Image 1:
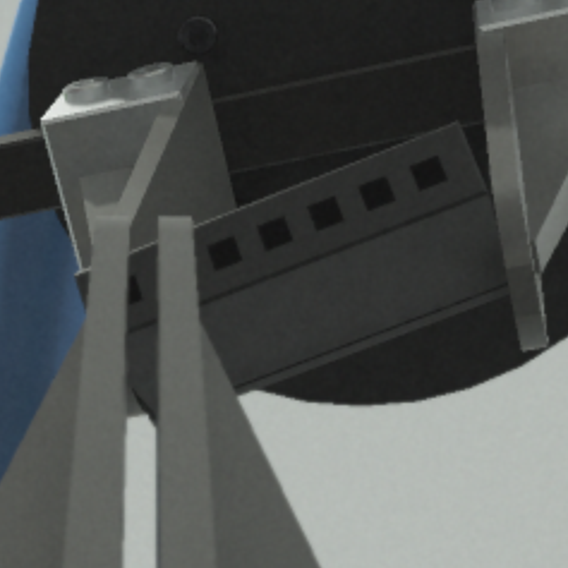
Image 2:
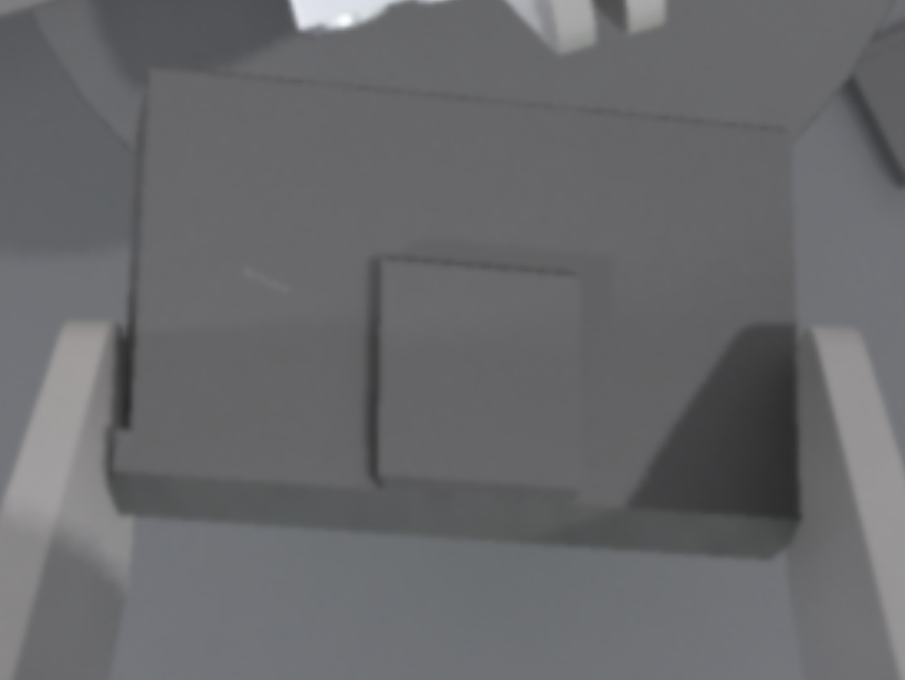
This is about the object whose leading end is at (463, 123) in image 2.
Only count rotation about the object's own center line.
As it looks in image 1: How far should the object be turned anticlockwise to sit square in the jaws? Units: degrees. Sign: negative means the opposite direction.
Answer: -12

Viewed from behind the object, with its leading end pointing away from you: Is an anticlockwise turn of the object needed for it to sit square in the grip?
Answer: Yes
